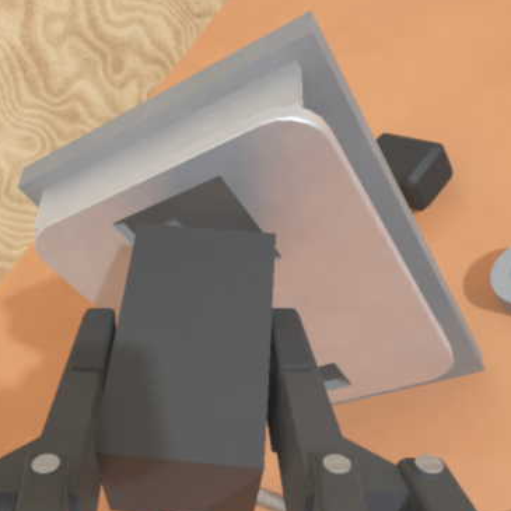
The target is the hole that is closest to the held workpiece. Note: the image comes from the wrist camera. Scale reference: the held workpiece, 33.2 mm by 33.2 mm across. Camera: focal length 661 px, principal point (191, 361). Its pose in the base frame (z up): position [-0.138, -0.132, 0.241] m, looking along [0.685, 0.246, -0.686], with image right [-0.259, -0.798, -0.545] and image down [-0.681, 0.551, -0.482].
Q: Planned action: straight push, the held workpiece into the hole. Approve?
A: No. Tilt the held workpiece's back end 2° right, pivoting on its tip. Turn it 33° counterclockwise, as seen from its back end. Move the held workpiece 2.5 mm left. Then guide it straight in.
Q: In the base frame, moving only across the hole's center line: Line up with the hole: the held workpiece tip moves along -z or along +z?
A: +z
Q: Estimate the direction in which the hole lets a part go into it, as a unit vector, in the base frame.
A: [0.92, -0.38, 0.00]
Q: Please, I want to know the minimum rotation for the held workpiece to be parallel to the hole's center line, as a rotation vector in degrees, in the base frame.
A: [0, -1, 2]
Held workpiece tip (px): (205, 272)
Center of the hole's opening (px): (198, 241)
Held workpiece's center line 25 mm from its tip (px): (195, 353)
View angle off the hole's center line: 47°
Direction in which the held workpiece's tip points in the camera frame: [0.10, -0.84, 0.53]
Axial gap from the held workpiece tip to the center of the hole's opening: 11.3 mm
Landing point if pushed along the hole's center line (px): (207, 240)
